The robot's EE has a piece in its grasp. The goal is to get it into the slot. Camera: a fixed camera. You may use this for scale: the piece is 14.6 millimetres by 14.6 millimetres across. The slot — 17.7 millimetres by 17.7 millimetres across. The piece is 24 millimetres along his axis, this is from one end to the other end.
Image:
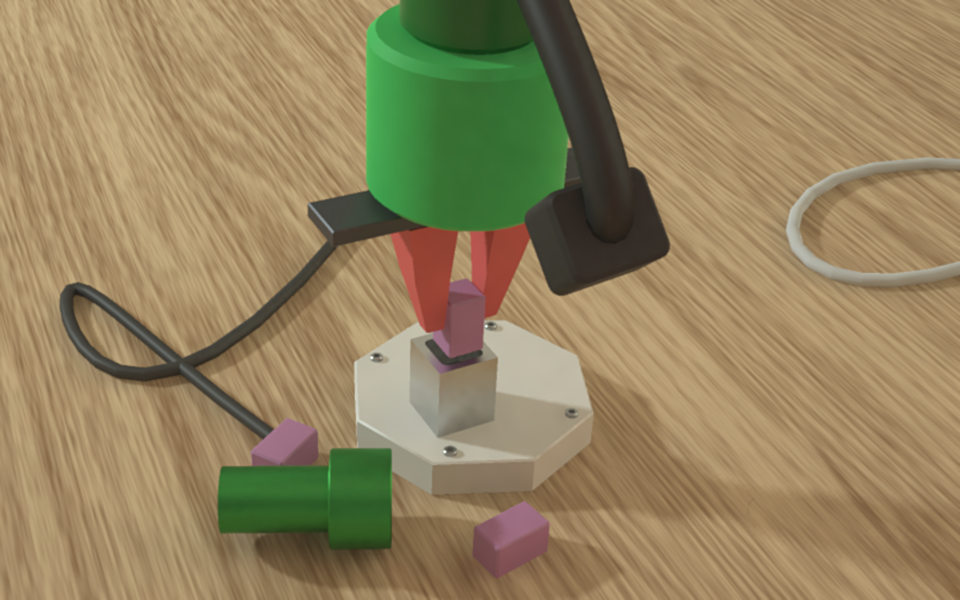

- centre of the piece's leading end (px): (457, 344)
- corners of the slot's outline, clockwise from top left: (422, 341), (463, 330), (485, 354), (443, 366)
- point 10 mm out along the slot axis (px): (454, 326)
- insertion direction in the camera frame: [-0.04, 0.83, 0.55]
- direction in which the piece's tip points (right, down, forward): [-0.04, 0.83, 0.56]
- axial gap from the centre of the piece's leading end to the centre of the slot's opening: 2 mm
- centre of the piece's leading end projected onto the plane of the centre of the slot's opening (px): (457, 349)
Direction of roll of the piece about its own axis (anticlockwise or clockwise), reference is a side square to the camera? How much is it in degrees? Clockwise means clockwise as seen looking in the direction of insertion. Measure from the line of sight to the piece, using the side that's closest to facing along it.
28.7° anticlockwise
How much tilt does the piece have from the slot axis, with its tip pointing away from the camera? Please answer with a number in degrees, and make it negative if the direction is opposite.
0.2
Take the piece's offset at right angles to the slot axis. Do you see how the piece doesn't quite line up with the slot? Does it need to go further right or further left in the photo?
It needs to go further left.
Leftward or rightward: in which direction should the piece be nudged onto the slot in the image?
Leftward
